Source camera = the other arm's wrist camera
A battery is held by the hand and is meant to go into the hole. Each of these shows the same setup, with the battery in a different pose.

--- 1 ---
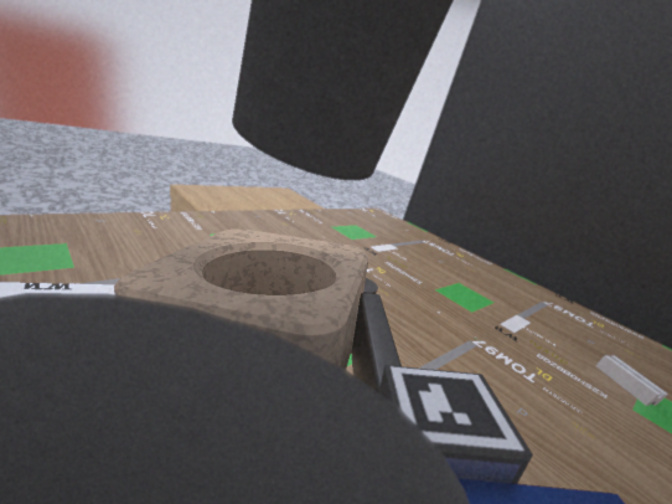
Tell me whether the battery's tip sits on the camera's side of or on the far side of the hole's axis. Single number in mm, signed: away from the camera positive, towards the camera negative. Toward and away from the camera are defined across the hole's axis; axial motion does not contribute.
-2.8
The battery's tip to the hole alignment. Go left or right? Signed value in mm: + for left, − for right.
7.1
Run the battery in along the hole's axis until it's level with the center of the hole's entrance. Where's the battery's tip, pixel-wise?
(297, 268)
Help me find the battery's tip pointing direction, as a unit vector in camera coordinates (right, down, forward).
[-0.32, 0.72, 0.62]

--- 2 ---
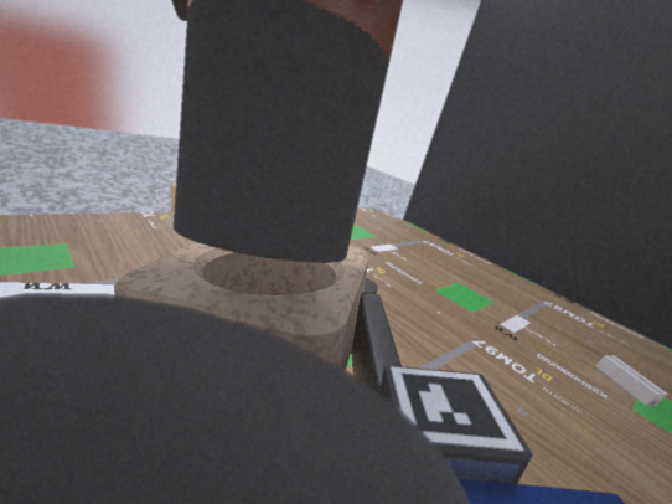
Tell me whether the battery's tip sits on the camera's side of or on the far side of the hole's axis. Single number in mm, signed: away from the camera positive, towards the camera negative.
-20.8
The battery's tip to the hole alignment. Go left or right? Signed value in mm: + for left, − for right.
-1.8
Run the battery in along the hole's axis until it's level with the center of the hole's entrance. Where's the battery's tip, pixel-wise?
(262, 297)
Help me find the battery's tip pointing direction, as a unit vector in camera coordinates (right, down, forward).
[-0.19, 0.94, 0.28]

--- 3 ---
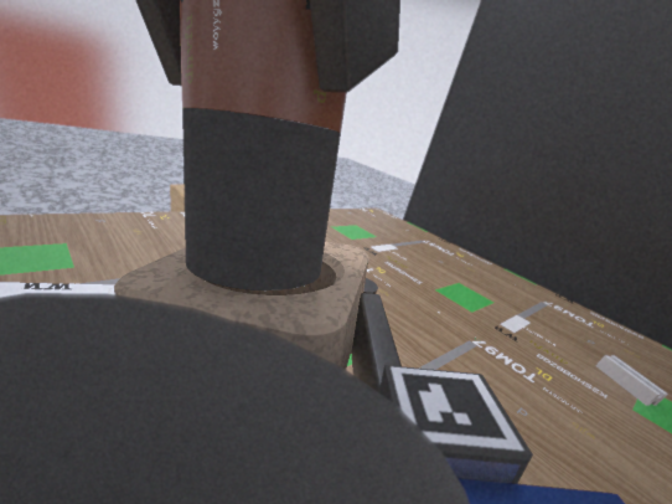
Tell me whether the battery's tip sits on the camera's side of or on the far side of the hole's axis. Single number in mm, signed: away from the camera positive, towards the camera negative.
-4.9
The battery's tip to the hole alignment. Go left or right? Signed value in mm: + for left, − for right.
-4.0
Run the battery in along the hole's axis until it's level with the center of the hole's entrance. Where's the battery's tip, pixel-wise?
(255, 269)
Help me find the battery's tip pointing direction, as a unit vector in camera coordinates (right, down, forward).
[-0.13, 0.91, 0.39]

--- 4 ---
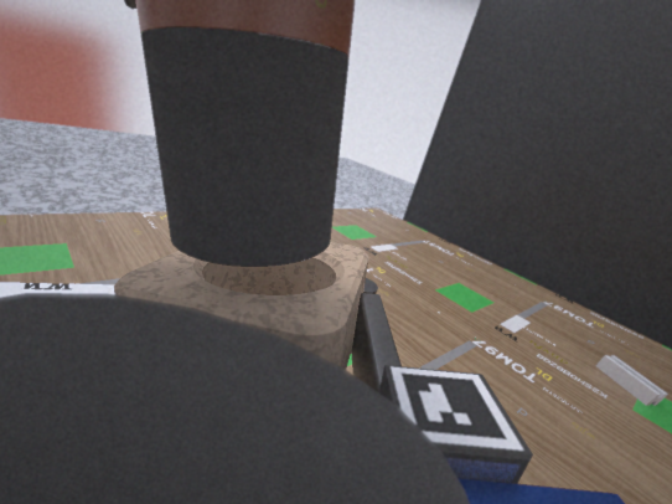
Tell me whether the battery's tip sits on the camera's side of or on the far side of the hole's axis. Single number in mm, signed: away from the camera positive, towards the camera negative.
-13.8
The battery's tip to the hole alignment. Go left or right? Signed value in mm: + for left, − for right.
-4.2
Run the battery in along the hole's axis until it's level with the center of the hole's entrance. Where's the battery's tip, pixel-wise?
(253, 283)
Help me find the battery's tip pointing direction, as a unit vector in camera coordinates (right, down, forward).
[-0.07, 0.87, 0.49]

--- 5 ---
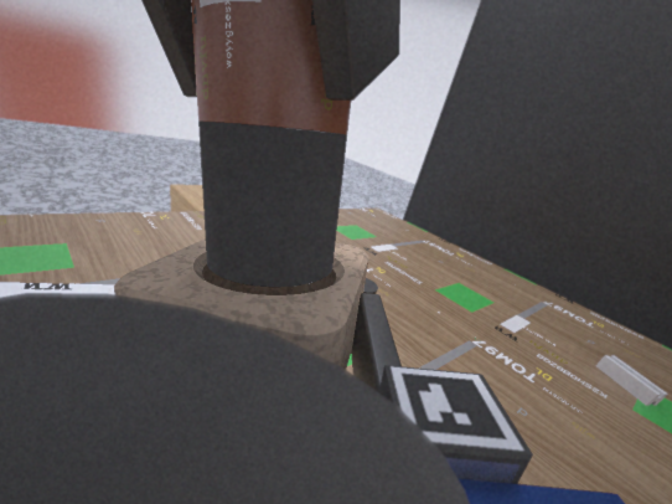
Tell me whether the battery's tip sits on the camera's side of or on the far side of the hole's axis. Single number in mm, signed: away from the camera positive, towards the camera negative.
0.0
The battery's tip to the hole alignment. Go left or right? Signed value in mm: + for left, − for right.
0.0
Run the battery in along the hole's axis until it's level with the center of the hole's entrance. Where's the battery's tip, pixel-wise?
(271, 263)
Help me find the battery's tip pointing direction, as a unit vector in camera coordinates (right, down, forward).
[-0.08, 0.90, 0.42]

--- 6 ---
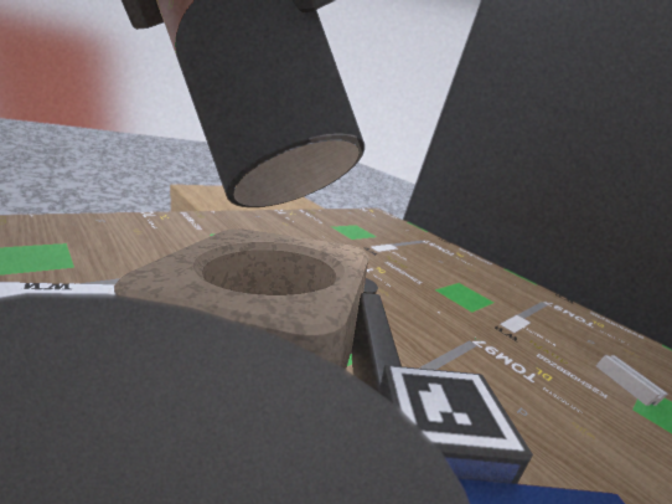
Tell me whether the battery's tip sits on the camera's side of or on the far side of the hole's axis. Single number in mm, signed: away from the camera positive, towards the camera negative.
-4.7
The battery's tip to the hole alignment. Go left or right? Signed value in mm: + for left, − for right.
5.4
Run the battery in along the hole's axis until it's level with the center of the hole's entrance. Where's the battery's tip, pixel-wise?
(291, 270)
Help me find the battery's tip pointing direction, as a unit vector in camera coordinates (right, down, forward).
[0.34, 0.94, 0.00]

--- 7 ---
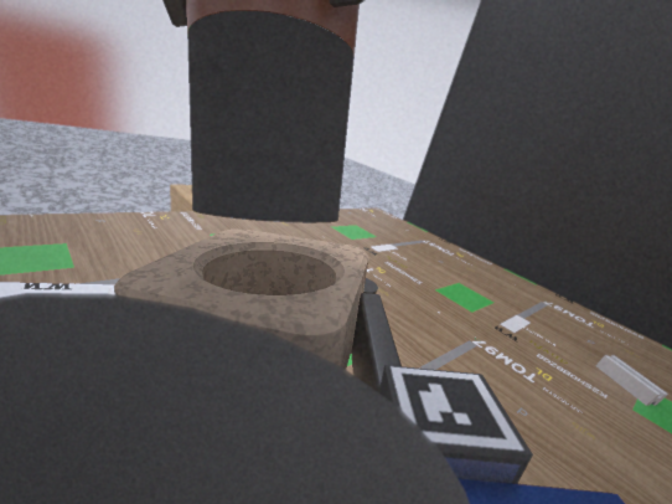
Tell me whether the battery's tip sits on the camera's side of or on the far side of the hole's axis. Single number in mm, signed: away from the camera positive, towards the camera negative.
-6.3
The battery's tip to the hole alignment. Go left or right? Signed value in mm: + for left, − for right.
-1.2
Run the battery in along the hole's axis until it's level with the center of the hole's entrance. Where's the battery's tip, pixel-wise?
(266, 271)
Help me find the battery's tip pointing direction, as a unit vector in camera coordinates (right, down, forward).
[-0.08, 0.95, 0.29]

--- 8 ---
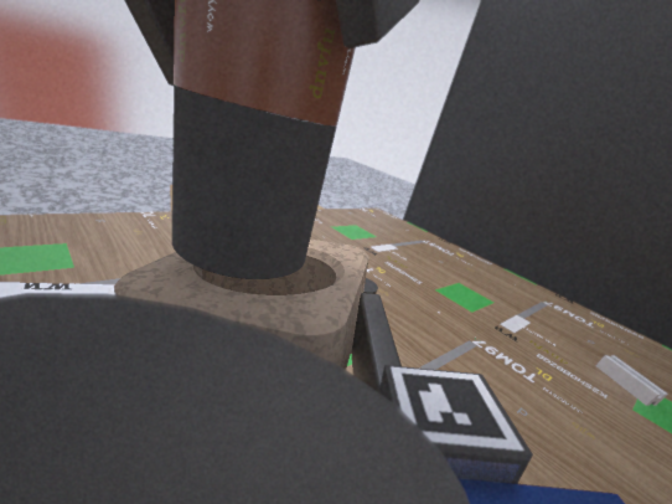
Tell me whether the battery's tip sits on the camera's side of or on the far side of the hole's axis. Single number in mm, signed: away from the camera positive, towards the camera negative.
-1.4
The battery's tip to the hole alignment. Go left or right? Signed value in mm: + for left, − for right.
-7.7
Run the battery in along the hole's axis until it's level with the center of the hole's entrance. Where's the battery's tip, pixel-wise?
(241, 264)
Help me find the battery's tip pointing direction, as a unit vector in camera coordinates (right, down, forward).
[-0.22, 0.84, 0.49]
